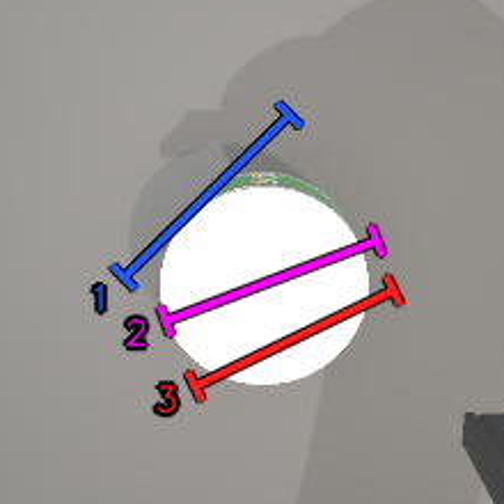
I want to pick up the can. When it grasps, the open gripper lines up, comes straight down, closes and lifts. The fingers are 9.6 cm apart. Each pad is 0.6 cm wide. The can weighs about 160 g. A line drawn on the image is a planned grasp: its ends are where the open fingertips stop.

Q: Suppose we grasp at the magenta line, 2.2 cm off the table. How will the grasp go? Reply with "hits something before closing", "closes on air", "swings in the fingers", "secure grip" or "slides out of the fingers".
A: secure grip
